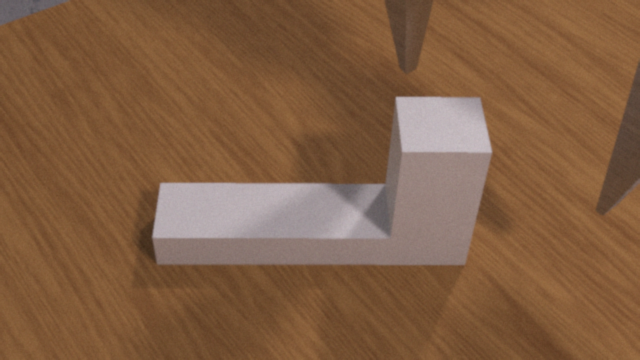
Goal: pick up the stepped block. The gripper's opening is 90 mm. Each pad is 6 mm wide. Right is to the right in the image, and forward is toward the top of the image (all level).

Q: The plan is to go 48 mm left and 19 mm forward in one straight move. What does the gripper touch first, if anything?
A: The stepped block
